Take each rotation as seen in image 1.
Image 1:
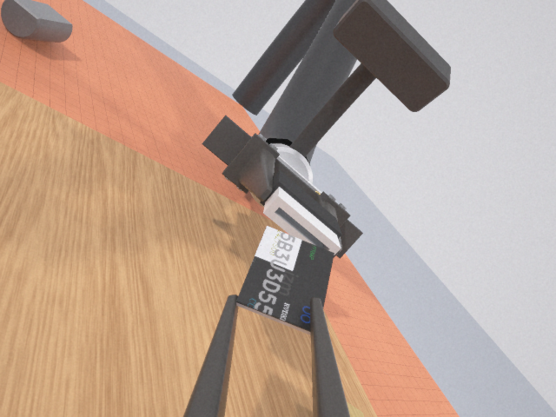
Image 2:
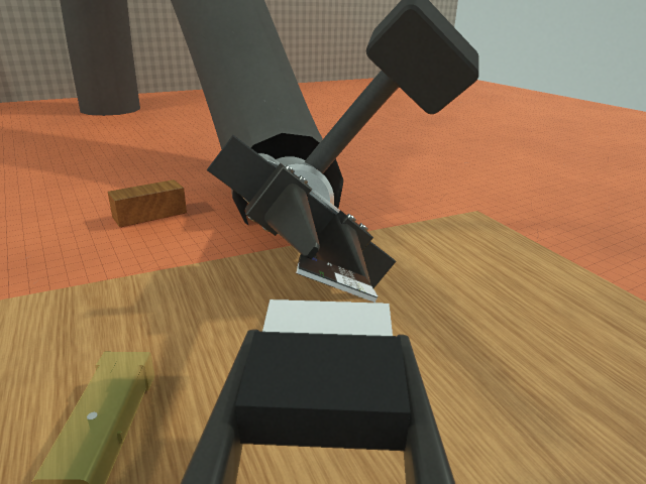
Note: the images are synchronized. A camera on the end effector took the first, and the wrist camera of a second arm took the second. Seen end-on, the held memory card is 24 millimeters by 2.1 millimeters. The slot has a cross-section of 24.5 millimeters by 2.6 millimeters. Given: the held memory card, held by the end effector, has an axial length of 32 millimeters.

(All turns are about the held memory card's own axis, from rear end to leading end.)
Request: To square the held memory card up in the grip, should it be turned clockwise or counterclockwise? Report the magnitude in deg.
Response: 17 degrees counterclockwise
